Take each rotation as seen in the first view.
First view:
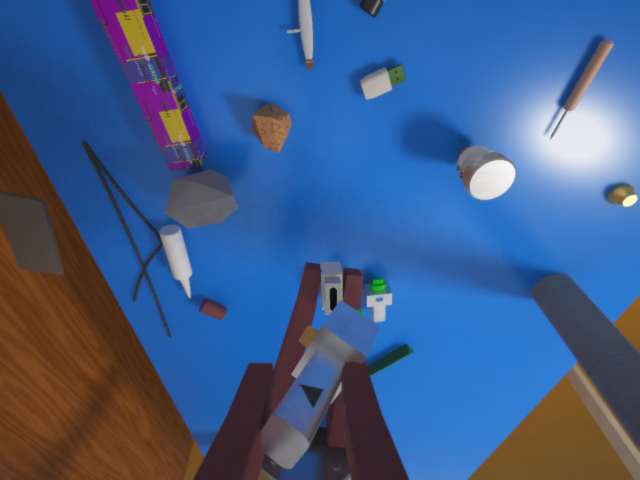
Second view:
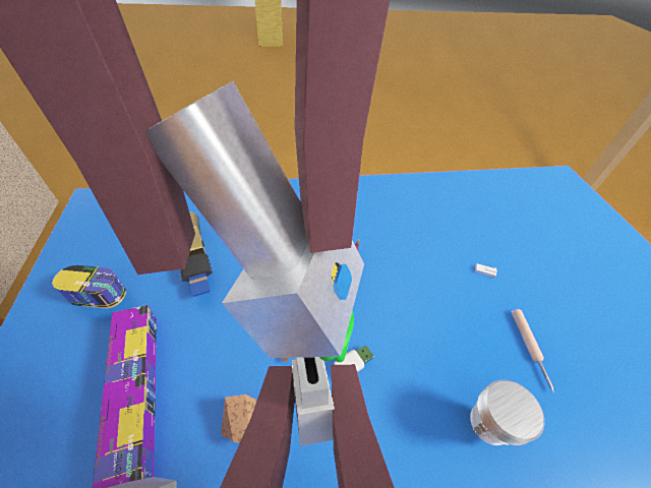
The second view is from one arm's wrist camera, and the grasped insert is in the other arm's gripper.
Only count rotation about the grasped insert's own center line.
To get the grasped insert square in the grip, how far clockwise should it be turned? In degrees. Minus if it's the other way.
-28
